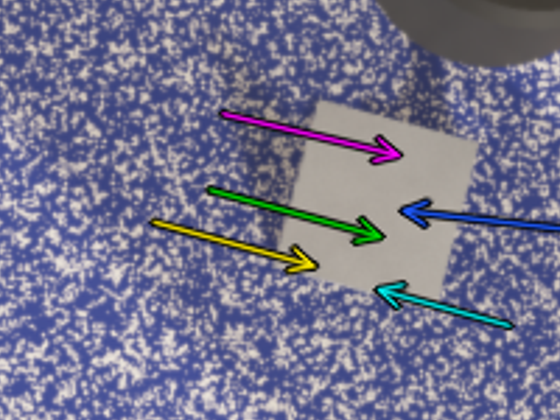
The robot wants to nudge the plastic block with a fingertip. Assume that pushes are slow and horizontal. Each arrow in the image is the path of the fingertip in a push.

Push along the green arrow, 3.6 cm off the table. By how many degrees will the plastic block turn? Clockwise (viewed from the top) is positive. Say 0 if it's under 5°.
-28
